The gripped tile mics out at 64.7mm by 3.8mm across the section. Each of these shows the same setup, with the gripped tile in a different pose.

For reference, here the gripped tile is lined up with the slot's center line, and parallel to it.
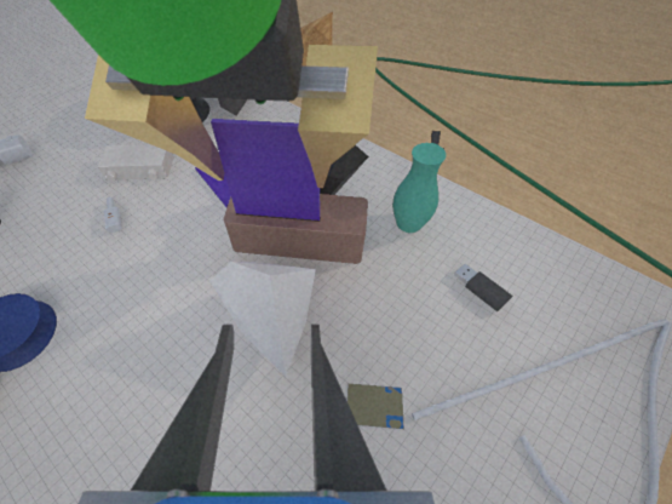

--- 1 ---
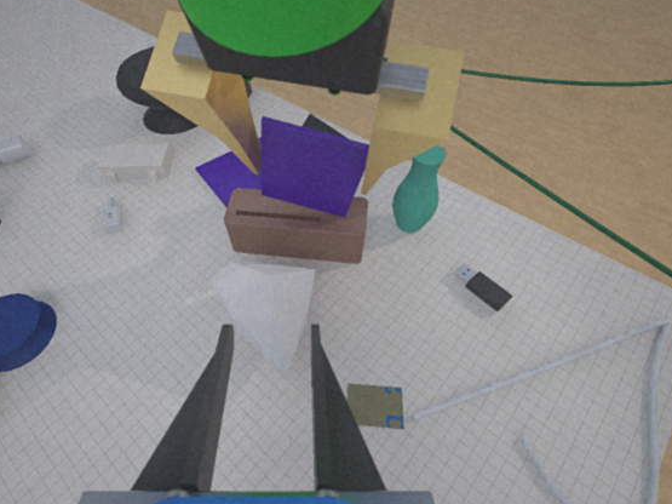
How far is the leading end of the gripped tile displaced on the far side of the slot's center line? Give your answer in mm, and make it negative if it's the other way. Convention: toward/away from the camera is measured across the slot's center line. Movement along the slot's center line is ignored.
3

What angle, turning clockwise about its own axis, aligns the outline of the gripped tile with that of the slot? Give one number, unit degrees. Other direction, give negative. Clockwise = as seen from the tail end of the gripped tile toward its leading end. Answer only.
-5

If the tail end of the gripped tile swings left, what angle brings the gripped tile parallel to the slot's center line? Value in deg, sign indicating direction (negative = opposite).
6

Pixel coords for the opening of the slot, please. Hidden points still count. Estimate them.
[277, 215]

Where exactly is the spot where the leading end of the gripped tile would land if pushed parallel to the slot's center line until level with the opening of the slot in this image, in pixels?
[304, 210]

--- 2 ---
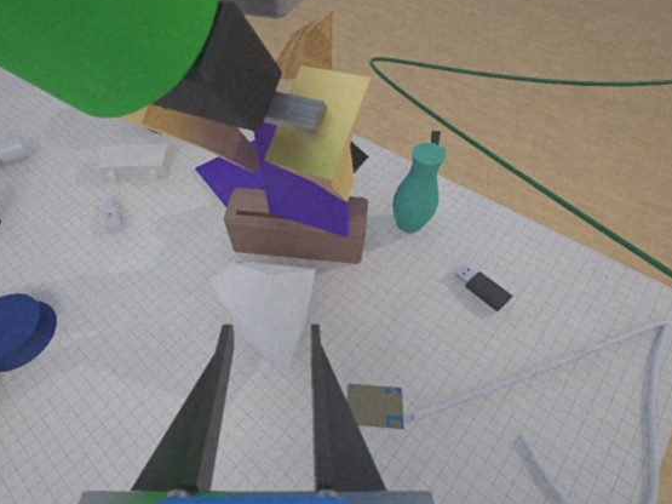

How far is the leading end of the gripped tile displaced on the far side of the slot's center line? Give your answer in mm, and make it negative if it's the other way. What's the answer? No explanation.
-16

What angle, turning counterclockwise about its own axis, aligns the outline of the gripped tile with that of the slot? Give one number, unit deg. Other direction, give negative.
21

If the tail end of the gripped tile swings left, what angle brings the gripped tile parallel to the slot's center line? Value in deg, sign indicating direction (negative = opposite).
-2

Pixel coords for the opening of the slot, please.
[277, 215]

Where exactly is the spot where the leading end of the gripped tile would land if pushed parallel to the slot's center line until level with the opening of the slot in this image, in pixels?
[308, 228]

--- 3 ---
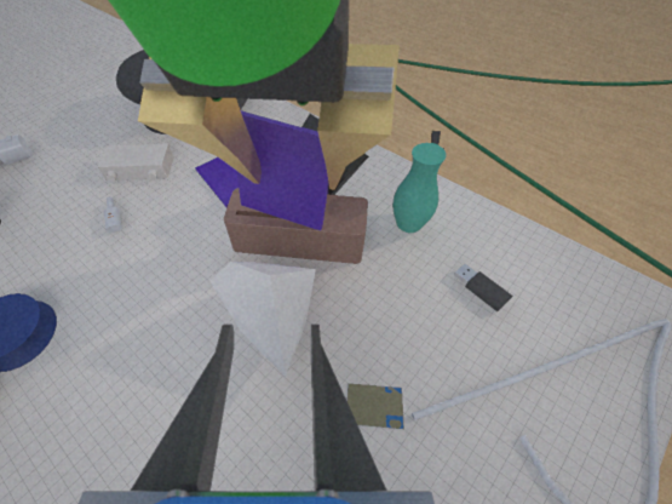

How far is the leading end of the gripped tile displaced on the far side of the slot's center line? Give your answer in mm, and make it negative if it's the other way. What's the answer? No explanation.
-4

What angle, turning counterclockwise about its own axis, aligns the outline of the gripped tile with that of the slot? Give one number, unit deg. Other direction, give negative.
12

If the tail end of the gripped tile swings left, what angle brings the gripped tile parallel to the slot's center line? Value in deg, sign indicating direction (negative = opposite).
5

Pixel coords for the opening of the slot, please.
[277, 215]

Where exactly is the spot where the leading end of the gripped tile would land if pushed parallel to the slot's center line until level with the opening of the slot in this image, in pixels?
[281, 218]

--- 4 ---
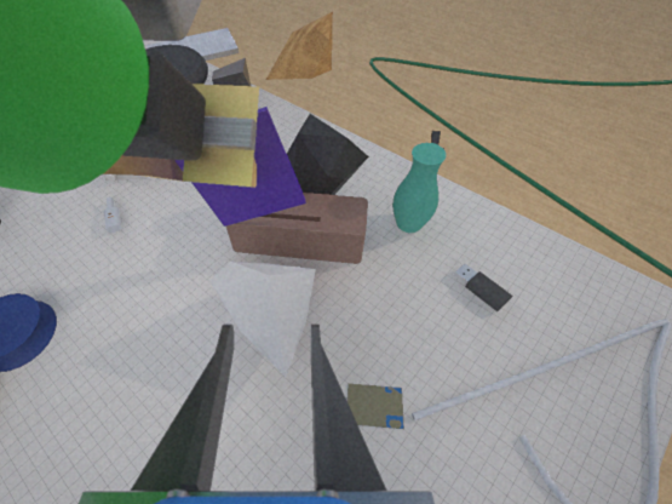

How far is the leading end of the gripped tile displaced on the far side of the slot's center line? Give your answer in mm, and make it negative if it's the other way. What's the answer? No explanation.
-3

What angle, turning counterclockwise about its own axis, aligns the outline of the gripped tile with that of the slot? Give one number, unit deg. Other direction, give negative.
-15

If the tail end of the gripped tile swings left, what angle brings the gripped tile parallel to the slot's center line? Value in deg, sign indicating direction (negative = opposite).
-14

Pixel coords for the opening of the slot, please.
[277, 215]

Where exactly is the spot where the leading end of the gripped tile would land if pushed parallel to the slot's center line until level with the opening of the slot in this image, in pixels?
[265, 220]
